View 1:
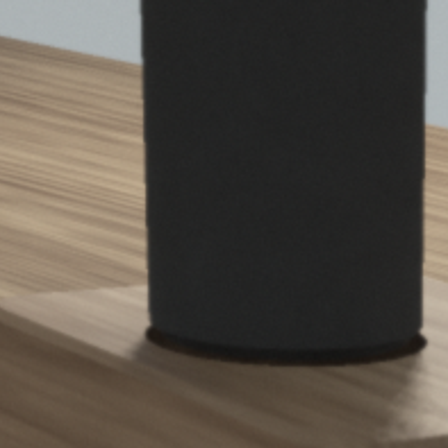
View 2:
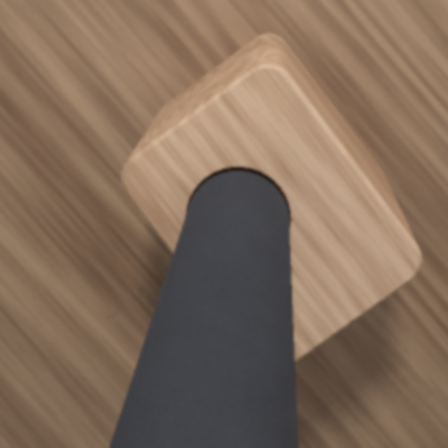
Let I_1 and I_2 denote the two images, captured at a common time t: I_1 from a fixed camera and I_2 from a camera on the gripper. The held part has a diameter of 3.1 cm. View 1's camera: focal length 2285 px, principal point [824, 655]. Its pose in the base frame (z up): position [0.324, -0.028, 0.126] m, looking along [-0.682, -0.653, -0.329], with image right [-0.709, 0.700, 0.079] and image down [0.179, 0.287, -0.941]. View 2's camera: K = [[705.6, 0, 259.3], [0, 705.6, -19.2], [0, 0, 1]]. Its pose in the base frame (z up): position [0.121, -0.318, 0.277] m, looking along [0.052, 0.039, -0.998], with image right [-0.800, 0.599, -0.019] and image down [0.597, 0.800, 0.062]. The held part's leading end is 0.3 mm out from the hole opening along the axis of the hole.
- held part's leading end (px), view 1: [287, 334]
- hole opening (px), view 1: [287, 336]
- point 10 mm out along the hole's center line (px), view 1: [288, 250]
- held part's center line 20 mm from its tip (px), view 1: [286, 161]
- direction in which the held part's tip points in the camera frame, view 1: [-0.07, 0.94, 0.33]
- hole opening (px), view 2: [238, 218]
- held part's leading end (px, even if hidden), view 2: [238, 219]
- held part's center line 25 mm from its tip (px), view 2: [233, 256]
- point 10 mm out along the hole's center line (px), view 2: [236, 232]
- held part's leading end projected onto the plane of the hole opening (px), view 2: [238, 219]
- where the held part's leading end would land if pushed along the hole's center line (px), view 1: [287, 336]
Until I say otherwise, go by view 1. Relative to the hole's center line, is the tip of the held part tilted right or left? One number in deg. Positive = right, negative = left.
0
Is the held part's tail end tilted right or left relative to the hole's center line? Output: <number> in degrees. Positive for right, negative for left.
0
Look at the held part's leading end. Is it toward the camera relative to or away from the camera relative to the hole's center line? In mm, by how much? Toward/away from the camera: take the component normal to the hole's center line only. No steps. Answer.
0.3 mm toward
